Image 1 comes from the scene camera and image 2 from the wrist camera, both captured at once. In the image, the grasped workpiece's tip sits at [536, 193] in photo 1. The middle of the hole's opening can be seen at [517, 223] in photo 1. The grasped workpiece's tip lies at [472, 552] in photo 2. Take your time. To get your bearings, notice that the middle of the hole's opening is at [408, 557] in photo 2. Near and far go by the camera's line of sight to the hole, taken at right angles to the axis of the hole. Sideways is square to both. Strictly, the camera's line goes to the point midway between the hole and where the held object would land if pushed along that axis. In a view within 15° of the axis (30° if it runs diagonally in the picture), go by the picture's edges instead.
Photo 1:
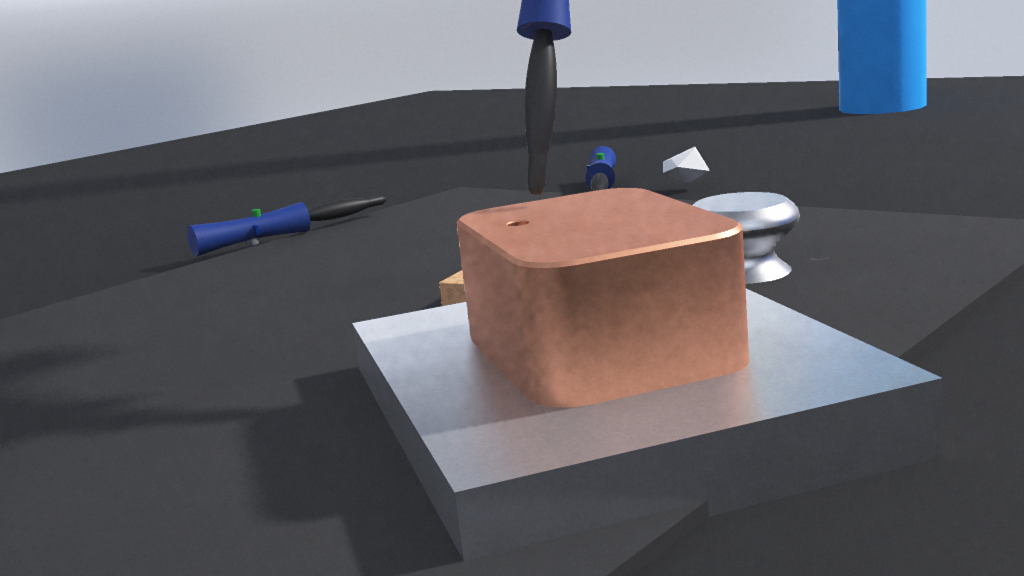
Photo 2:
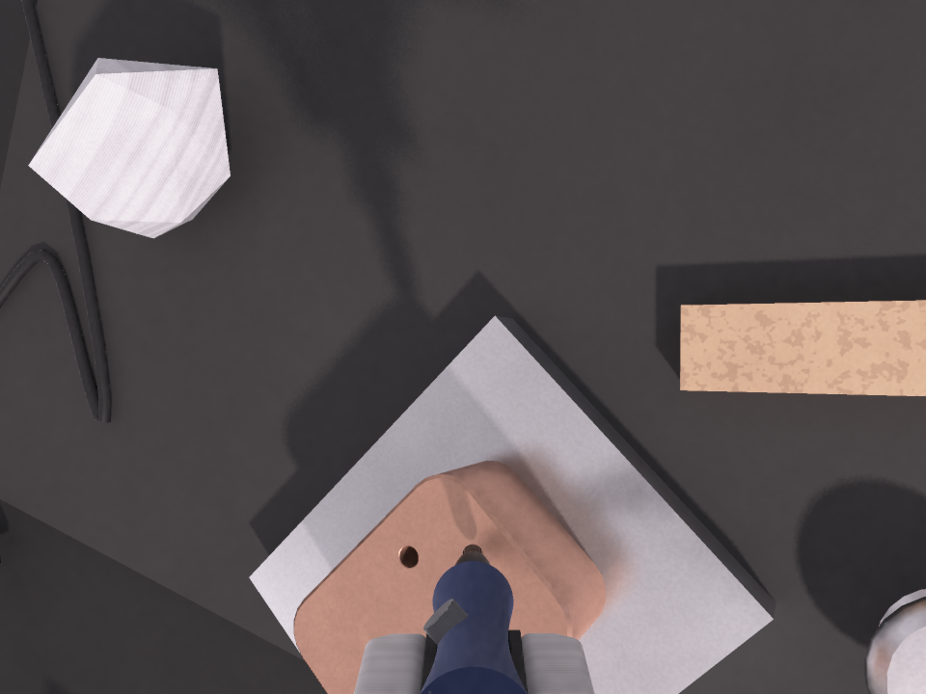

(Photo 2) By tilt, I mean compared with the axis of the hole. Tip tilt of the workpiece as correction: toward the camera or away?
As correction, the tip should be tilted 22° toward the camera.
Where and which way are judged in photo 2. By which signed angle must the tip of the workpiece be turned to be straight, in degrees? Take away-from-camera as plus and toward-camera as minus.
-22°
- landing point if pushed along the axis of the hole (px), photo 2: [478, 549]
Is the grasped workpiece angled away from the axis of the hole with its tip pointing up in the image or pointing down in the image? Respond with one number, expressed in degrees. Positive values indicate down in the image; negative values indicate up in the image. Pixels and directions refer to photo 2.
-9
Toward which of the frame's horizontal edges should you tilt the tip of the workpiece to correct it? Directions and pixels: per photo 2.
Toward the bottom edge
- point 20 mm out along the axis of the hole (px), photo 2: [353, 582]
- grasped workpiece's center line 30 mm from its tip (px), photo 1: [542, 52]
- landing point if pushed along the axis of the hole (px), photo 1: [537, 206]
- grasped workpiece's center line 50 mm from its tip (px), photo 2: [473, 635]
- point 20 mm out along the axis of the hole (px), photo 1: [506, 120]
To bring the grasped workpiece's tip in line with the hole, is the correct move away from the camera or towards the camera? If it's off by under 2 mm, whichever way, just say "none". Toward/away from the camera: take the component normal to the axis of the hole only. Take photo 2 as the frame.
away
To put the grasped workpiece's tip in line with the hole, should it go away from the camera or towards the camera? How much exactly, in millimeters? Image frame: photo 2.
away, 14.7 mm
